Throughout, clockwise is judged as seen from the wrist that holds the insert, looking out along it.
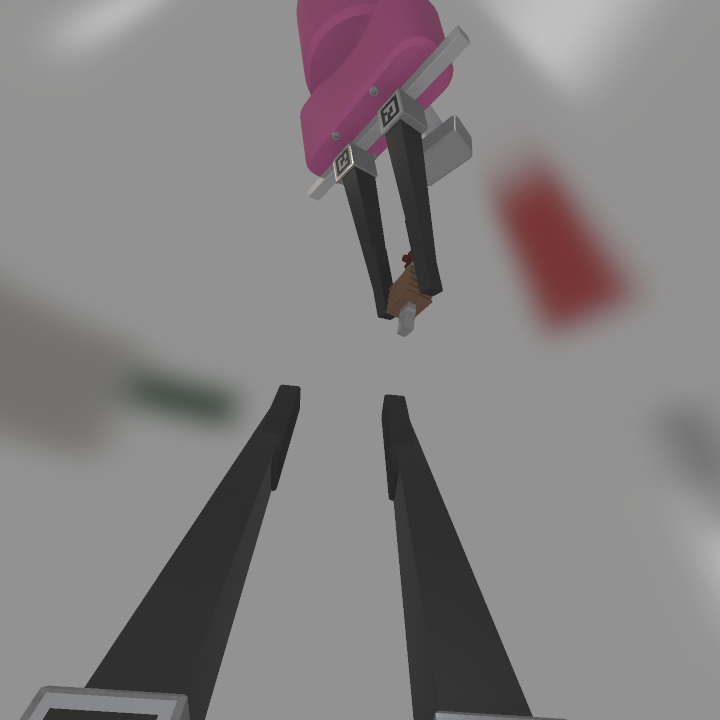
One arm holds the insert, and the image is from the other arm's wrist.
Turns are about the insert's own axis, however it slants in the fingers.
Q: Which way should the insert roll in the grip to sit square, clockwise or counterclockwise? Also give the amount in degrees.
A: counterclockwise, 14°
